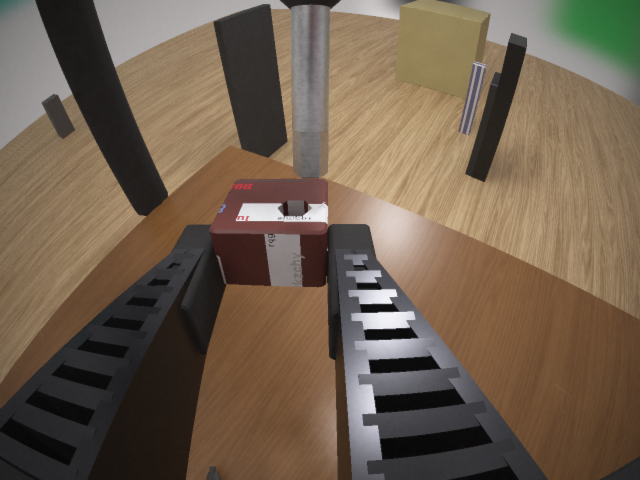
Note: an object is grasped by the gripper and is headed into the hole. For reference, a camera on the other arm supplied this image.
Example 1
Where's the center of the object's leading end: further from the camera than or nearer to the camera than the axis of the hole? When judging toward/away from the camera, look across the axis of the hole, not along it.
Nearer

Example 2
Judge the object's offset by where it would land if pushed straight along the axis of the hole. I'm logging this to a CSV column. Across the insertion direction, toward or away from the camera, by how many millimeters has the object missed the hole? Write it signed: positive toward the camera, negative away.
1.4

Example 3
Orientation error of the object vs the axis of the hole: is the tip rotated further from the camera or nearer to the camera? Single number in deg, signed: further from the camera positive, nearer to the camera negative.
-6

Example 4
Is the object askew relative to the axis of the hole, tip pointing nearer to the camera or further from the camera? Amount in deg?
Nearer, 6°

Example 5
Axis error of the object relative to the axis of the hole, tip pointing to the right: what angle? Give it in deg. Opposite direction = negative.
-1
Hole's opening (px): [294, 208]
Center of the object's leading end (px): [310, 174]
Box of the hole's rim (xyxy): [277, 200, 311, 216]
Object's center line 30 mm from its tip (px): [310, 30]
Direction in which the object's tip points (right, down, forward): [0.00, 0.86, 0.51]
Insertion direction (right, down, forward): [0.00, 0.80, 0.60]
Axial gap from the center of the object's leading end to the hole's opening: 9.1 mm
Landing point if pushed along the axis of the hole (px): [311, 210]
